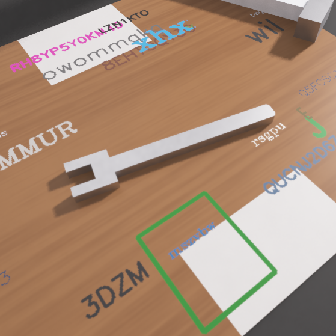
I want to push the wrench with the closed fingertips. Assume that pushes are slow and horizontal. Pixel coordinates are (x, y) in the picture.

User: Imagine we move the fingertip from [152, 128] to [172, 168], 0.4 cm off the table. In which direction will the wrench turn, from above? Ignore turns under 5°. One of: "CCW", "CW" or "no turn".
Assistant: CCW
